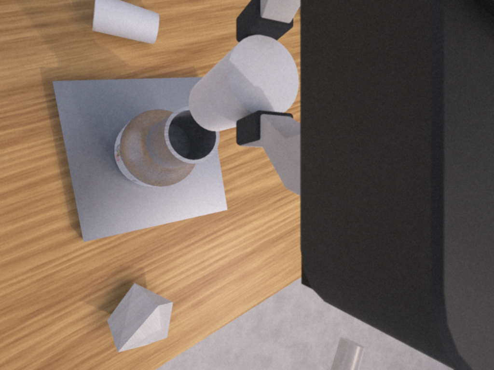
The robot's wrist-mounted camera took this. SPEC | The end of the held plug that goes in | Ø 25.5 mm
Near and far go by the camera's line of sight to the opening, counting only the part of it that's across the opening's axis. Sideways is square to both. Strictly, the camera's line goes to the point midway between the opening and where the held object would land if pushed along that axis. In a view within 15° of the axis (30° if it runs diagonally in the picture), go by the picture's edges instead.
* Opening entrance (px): (193,135)
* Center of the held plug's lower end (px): (214,104)
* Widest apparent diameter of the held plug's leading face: 54 px
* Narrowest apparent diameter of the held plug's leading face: 47 px
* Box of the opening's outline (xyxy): [168, 110, 216, 159]
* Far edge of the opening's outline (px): (213,124)
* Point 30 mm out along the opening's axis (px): (214,126)
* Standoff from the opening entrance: 3.06 cm
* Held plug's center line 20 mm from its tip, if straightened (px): (232,94)
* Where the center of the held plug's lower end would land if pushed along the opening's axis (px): (192,117)
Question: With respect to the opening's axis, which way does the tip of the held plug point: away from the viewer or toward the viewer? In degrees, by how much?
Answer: 0 deg
